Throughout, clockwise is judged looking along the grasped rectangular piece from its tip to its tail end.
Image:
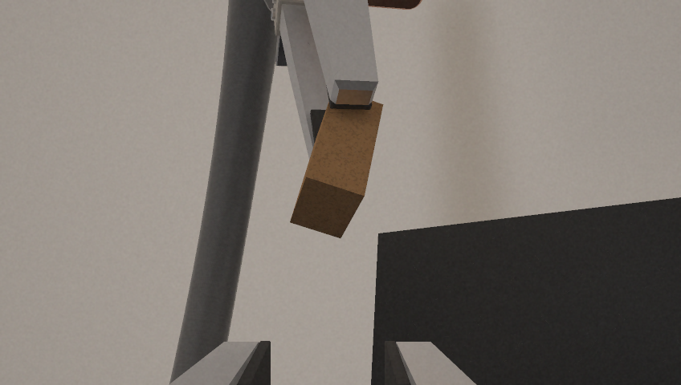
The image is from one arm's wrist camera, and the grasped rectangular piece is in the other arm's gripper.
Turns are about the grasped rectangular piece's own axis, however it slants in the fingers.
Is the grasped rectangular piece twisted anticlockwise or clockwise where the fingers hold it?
Clockwise
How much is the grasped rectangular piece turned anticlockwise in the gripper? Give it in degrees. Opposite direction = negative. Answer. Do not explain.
-5
